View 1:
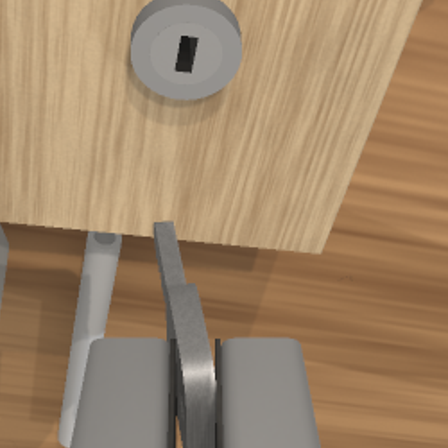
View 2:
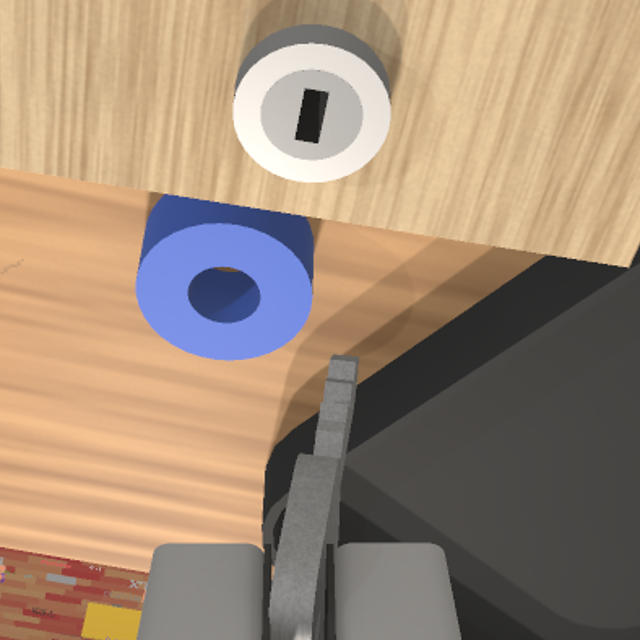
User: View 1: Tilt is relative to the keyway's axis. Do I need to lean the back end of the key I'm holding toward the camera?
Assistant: No.

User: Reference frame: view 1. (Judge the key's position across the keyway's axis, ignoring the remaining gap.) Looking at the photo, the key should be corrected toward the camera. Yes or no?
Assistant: No

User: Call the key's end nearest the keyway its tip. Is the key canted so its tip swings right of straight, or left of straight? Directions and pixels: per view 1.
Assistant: Left

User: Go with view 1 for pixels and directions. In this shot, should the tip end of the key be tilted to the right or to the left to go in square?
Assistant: It should be tilted to the right.

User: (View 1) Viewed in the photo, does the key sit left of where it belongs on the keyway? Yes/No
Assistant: Yes

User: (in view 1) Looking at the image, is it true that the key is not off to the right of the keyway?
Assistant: Yes

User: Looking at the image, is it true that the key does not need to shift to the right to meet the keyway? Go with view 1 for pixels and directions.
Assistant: No

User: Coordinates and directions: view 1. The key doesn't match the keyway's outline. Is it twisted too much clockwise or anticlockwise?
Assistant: anticlockwise

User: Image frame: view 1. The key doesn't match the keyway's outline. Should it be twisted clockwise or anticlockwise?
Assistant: clockwise
